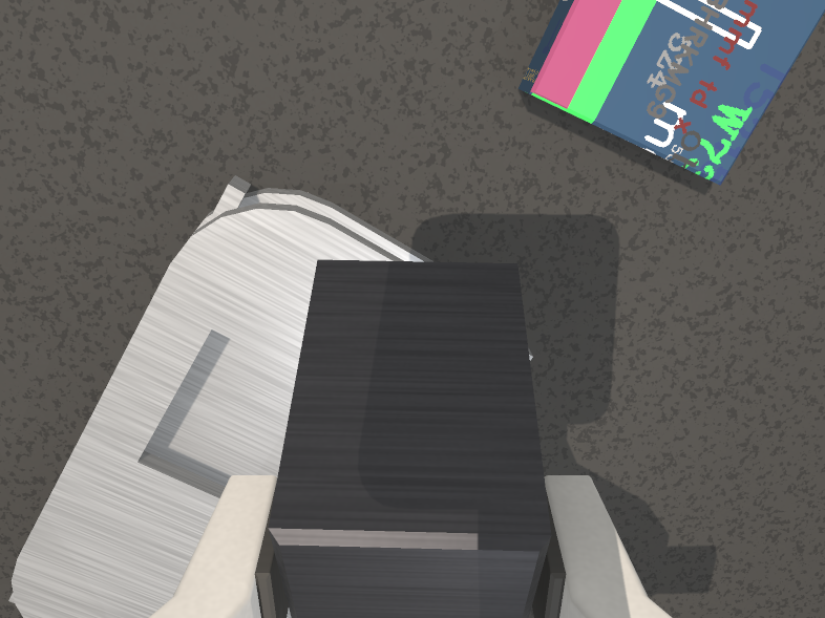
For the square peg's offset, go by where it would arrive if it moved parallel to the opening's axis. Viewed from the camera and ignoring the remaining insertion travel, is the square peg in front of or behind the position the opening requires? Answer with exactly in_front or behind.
in_front
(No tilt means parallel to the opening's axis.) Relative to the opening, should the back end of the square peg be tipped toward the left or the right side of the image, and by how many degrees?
Toward the right side, 3 degrees
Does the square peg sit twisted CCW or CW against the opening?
It sits twisted 32° CCW.
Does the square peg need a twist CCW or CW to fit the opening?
It needs a 32° twist CW.
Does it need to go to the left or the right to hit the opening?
left
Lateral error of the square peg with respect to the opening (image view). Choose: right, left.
Right
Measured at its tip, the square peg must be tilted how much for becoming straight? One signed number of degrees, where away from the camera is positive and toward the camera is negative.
+22°
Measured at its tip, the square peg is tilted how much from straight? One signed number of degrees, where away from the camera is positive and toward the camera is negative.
-22°
